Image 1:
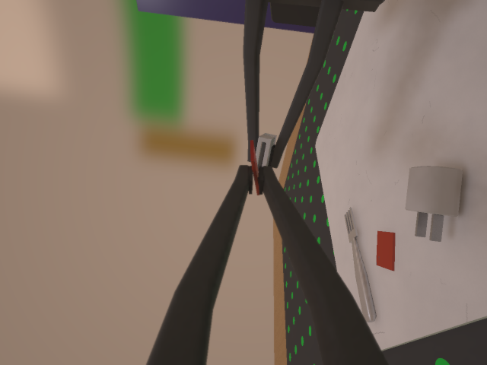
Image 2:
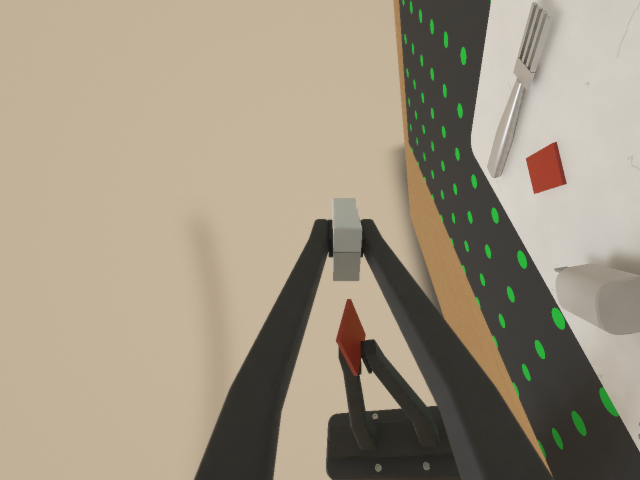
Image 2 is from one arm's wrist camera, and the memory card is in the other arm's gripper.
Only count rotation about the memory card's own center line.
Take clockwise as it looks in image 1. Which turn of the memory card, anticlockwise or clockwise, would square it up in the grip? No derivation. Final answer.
Clockwise
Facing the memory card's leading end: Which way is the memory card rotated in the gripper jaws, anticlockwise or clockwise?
Clockwise
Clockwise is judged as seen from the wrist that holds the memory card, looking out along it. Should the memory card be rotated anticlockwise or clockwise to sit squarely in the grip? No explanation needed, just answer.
Clockwise
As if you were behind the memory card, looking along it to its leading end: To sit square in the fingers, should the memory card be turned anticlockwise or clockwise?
Clockwise
